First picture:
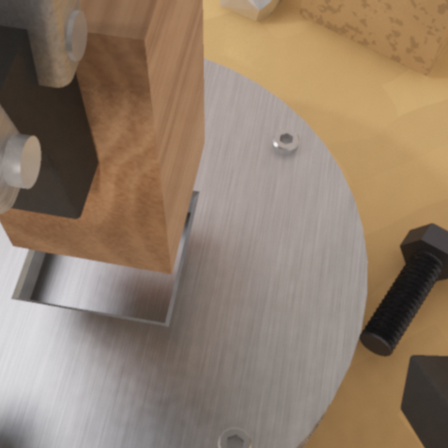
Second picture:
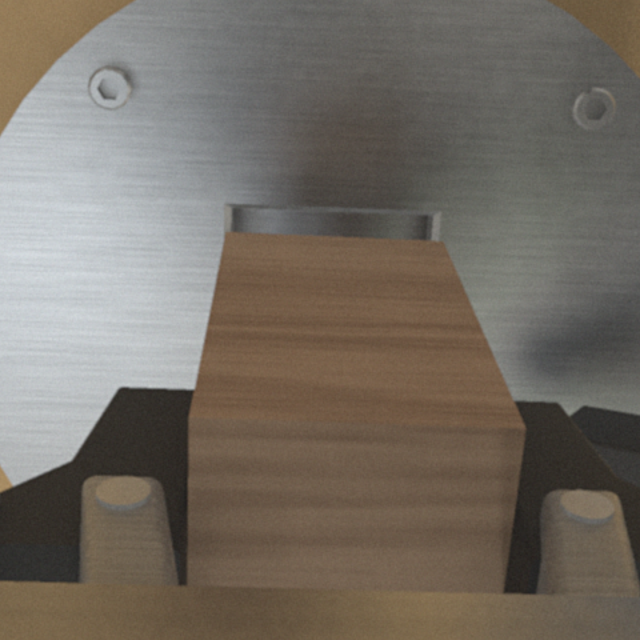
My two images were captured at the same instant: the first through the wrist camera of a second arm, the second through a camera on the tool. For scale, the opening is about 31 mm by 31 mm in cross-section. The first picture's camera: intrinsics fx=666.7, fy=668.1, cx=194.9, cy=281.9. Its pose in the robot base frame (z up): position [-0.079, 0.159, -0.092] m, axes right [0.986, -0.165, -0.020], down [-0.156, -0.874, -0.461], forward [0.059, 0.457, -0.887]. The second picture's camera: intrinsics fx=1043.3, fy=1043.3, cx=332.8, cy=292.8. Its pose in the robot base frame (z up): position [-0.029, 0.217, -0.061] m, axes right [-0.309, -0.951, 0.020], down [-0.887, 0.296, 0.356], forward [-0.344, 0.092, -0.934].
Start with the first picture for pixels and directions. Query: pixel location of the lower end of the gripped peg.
[112, 192]

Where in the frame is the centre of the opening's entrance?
[109, 243]

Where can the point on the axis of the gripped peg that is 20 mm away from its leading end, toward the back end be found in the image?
[95, 121]

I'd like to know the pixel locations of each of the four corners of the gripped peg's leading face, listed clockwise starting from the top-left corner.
[60, 120], [204, 142], [171, 274], [12, 246]

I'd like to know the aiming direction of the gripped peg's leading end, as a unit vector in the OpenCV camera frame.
[0.02, 0.44, 0.90]

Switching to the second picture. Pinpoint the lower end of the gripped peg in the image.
[329, 336]

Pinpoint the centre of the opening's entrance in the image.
[328, 308]

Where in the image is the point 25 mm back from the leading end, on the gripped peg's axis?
[336, 421]

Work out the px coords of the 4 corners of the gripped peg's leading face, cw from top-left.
[225, 231], [443, 241], [424, 433], [221, 427]

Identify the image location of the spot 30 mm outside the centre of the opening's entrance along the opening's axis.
[331, 393]

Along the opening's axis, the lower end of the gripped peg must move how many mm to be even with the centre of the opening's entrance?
19.0 mm

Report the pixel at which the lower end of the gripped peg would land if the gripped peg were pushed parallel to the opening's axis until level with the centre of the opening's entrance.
[327, 289]

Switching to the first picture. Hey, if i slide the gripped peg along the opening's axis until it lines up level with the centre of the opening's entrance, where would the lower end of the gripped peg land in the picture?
[124, 244]

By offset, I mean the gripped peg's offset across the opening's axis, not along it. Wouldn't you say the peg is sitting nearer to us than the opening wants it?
Yes

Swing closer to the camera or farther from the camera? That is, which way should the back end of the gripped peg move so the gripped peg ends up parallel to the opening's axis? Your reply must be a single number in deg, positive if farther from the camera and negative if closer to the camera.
1

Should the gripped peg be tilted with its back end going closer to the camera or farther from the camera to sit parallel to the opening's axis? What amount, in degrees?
1 deg farther

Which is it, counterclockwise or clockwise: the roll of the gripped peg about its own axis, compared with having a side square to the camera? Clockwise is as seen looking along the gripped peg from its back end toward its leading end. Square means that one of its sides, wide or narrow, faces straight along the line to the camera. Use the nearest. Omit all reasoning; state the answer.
clockwise

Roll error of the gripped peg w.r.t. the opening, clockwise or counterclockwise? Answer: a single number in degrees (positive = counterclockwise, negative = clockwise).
-1

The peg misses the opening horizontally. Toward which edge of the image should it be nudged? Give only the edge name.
left
